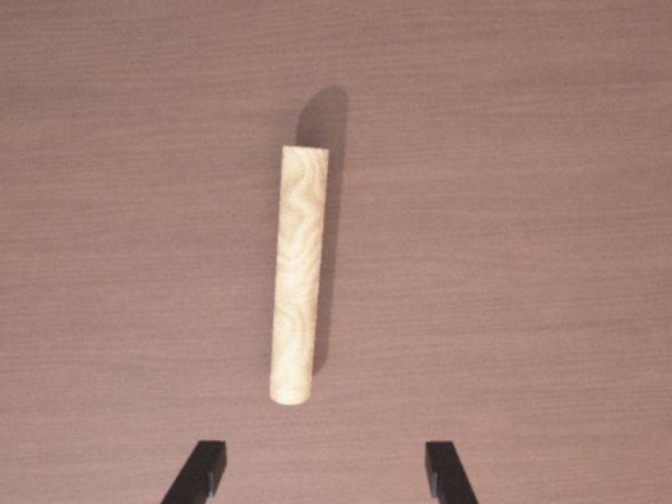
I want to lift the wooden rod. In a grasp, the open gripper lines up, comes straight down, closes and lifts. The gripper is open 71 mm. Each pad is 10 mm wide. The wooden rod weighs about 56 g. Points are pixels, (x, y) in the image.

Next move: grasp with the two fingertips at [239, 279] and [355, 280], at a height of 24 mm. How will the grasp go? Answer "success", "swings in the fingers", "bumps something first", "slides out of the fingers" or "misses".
slides out of the fingers
